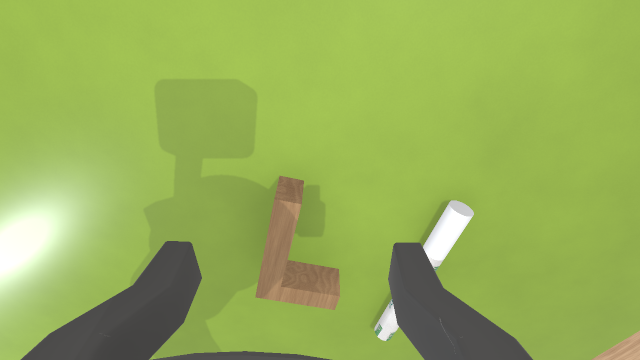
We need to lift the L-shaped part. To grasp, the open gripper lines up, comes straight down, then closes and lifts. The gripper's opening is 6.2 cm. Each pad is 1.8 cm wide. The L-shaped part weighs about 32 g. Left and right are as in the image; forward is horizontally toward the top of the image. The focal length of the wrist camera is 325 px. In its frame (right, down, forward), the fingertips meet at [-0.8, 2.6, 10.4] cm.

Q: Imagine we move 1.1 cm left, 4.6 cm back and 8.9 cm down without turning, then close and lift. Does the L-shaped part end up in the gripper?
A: Yes.

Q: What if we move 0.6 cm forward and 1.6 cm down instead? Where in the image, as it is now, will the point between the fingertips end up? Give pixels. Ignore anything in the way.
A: [295, 214]

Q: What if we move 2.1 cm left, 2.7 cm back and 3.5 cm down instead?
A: [257, 245]

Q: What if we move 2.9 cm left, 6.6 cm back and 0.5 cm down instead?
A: [235, 356]

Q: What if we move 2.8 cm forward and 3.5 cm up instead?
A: [270, 298]

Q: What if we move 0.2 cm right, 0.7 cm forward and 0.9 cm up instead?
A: [295, 269]

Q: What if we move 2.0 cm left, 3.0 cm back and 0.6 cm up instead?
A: [238, 334]

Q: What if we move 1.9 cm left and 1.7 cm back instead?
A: [240, 296]
